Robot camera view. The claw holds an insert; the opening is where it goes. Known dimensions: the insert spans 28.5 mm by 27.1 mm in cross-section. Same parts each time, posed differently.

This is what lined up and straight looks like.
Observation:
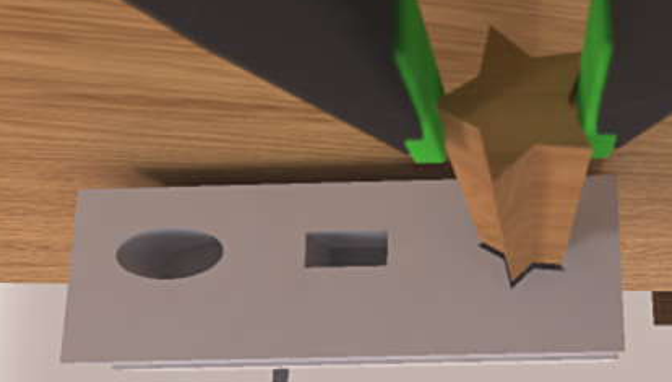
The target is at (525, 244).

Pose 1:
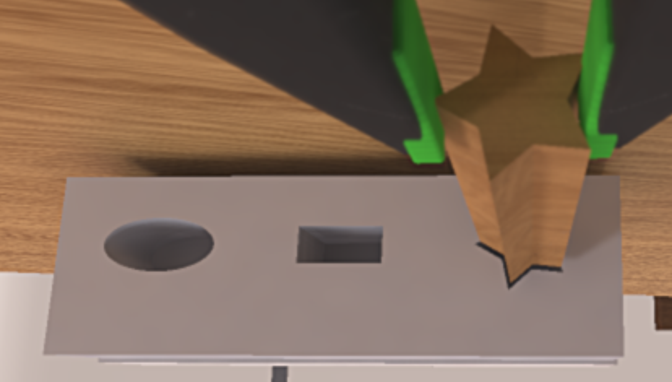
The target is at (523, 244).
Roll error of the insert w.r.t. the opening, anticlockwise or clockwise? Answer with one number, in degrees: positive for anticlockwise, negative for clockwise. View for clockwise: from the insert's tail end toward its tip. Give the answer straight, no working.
0

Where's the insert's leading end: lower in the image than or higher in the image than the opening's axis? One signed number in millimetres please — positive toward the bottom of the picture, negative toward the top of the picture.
-0.6

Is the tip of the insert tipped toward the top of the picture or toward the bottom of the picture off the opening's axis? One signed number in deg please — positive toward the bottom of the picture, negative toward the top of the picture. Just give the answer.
0

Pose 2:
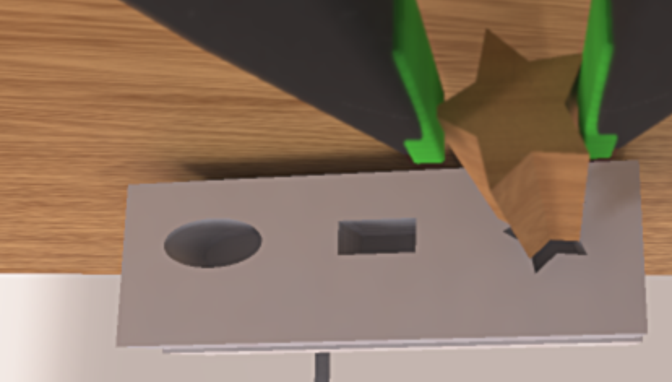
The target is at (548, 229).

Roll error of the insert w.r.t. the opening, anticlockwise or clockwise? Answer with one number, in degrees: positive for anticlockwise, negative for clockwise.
0

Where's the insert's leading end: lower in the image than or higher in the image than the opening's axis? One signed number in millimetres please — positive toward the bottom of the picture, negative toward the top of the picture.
-1.7

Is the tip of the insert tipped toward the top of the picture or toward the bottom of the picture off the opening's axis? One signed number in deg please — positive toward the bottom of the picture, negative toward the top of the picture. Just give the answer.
-4

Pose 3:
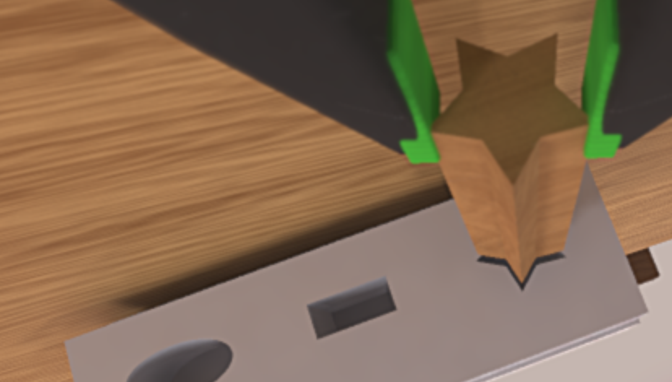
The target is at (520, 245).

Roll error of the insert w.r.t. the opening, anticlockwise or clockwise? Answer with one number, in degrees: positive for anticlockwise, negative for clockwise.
0

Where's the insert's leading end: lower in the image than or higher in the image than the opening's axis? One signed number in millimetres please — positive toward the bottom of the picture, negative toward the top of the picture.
0.1

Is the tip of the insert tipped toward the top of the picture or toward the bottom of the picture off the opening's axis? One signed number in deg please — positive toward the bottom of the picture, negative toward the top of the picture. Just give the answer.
0

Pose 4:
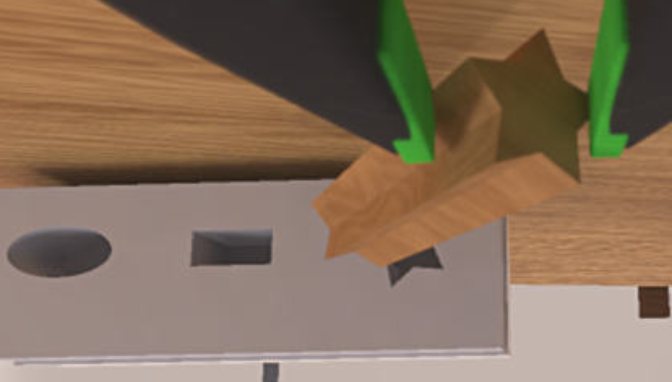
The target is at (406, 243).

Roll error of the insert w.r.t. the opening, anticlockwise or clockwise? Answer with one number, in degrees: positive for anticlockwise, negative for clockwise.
-21

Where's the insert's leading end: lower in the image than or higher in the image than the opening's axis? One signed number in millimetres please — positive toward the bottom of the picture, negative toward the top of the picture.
0.1

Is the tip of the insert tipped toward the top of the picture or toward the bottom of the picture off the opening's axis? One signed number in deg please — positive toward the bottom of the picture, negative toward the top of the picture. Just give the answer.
0

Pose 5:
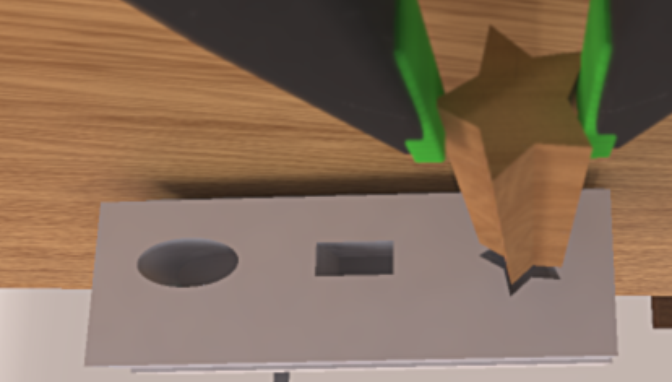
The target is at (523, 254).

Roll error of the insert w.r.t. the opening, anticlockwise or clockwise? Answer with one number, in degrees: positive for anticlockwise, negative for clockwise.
0

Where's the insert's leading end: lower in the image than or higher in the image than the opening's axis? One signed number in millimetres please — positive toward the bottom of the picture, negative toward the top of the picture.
0.3

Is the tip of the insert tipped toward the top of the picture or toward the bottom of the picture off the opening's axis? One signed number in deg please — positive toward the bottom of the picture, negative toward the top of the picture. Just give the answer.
0

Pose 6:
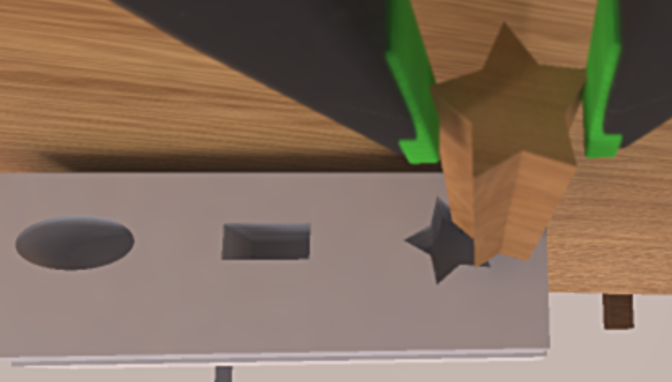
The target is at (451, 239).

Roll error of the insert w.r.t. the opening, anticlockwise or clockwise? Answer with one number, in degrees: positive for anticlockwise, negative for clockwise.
-11

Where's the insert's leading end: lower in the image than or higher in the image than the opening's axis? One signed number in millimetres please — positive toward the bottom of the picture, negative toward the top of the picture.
-2.1

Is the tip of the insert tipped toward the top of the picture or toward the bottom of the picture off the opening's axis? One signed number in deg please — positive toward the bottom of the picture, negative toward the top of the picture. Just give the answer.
-2

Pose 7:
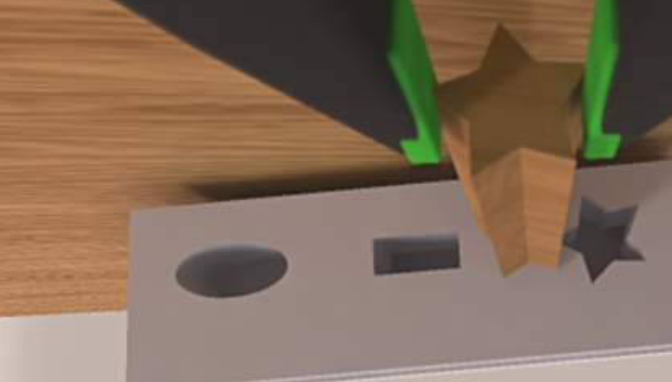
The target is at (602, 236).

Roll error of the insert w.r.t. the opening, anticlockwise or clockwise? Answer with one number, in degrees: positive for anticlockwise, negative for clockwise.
-14

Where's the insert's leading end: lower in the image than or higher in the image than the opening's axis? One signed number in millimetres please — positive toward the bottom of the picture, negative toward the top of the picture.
0.8

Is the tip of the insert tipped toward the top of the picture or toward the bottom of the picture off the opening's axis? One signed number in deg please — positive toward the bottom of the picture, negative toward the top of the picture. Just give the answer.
0
